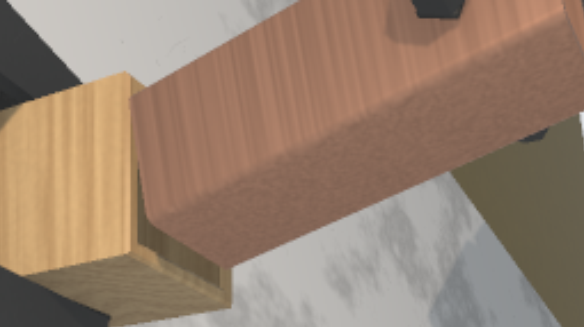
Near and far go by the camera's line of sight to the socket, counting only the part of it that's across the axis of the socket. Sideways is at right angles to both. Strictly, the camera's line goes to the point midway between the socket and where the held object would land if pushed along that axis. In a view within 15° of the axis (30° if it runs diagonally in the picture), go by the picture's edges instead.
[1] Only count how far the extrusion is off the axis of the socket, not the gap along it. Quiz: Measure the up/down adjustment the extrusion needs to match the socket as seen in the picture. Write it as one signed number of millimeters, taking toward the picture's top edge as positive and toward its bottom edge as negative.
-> -1.2 mm
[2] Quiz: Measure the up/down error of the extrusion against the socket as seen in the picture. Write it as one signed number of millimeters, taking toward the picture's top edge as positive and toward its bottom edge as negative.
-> +1.2 mm
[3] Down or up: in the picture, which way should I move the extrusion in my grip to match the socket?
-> down
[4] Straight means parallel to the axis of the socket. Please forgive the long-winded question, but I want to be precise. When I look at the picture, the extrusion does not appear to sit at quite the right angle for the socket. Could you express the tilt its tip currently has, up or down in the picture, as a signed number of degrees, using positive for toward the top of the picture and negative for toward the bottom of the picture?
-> -10°
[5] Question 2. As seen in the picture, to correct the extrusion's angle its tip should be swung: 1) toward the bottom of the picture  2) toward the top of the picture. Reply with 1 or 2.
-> 2
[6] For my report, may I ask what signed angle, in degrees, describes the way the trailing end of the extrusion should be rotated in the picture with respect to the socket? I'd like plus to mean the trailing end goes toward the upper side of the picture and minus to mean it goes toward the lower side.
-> -10°
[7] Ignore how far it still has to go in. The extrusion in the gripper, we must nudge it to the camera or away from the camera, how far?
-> Away from the camera, 3.5 mm.
